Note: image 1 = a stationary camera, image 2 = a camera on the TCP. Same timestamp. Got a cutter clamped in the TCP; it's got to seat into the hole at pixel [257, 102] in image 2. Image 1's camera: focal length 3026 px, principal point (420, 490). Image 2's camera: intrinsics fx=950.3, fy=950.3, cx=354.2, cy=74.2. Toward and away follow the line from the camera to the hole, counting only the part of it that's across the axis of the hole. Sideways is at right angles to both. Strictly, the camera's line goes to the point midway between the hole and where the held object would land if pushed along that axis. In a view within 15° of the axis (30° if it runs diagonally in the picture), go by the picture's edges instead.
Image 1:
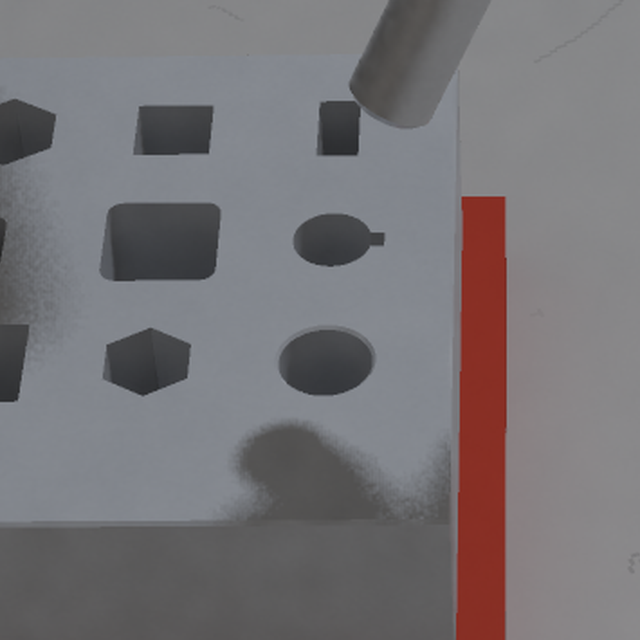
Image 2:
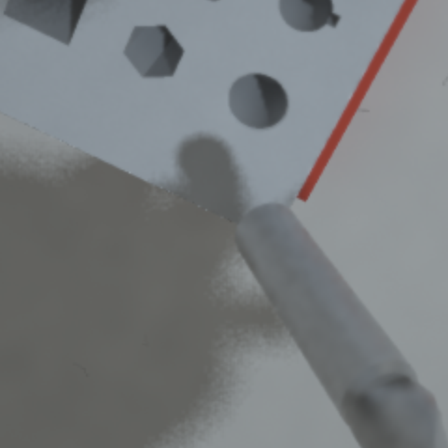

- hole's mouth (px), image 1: (325, 360)
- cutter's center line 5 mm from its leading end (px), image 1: (408, 64)
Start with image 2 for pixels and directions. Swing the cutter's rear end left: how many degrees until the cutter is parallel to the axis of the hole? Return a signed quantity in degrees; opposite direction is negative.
+27
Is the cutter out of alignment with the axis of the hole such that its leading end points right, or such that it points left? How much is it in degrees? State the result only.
27° left
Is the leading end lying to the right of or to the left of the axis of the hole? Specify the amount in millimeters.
7 mm right
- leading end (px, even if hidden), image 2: (264, 229)
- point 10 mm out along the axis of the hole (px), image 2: (245, 128)
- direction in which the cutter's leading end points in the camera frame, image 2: [-0.41, -0.34, 0.84]
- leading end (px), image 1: (386, 107)
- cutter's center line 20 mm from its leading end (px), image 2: (323, 314)
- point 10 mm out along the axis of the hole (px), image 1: (320, 288)
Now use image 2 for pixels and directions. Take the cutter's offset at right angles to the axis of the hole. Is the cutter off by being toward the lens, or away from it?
Away from the lens, 1 mm.
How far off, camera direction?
1 mm too far from the camera.
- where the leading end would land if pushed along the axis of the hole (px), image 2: (298, 123)
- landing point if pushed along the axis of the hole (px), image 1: (398, 360)
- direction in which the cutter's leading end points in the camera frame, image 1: [-0.41, 0.75, 0.51]
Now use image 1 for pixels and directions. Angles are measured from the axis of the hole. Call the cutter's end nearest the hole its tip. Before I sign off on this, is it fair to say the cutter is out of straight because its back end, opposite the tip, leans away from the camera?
Yes
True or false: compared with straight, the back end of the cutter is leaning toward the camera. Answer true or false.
false
